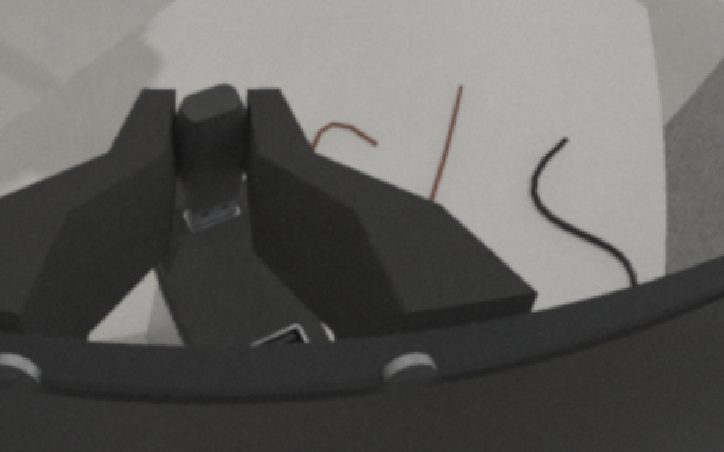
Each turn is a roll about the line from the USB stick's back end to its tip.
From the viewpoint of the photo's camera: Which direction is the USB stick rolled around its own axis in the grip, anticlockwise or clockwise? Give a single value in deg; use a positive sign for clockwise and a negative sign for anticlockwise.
-23
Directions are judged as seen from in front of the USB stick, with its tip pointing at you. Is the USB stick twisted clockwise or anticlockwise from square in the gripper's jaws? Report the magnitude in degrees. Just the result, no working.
Clockwise, 23 degrees
